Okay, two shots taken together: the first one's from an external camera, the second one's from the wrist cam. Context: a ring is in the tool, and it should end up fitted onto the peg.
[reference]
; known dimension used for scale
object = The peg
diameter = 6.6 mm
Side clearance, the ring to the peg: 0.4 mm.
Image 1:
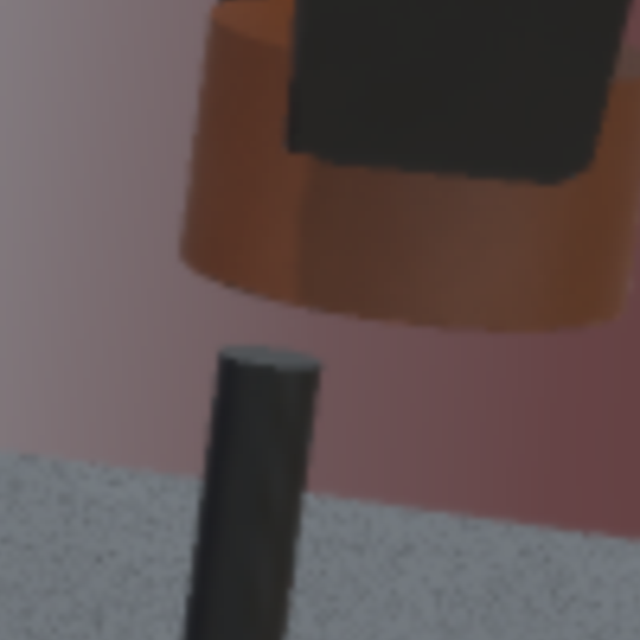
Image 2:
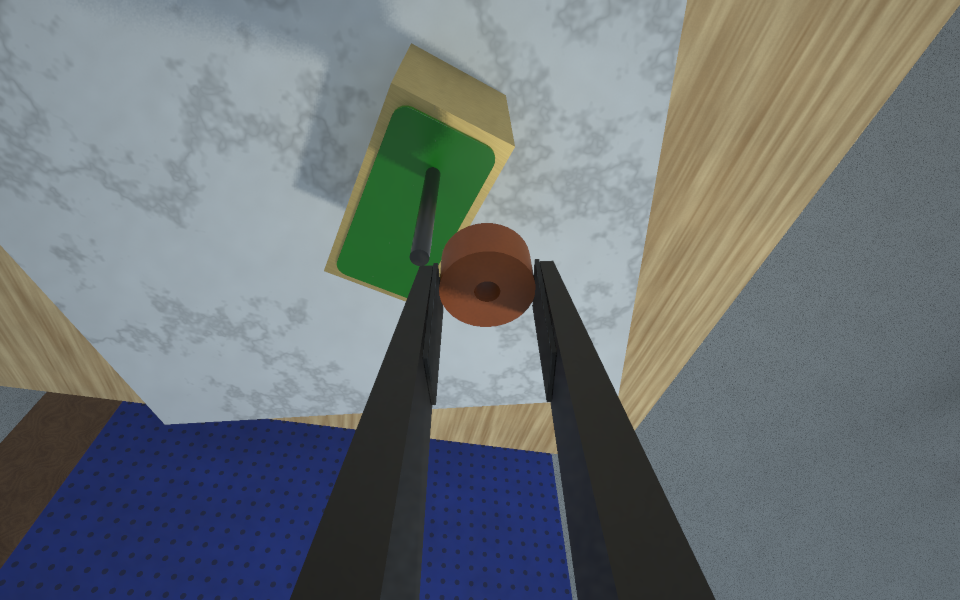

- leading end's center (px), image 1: [401, 283]
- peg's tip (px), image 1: [270, 356]
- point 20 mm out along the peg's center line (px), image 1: [311, 40]
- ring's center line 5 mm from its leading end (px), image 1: [412, 202]
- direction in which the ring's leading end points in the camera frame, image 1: [-0.10, 0.95, 0.29]
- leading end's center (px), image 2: [485, 261]
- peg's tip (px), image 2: [419, 257]
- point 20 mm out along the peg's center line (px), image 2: [413, 296]
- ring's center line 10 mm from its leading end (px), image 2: [486, 281]
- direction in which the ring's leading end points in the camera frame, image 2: [0.00, -0.65, 0.76]
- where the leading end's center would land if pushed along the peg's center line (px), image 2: [485, 245]
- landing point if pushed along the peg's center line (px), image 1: [381, 431]

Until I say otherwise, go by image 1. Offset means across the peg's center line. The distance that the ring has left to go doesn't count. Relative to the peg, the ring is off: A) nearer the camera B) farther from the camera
A

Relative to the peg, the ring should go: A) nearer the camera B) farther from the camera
B

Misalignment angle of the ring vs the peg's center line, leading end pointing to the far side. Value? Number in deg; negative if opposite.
1

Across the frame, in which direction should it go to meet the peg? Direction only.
left

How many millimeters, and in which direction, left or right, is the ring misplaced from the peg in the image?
7.4 mm, right

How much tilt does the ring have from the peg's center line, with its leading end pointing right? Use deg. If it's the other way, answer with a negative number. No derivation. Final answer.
0
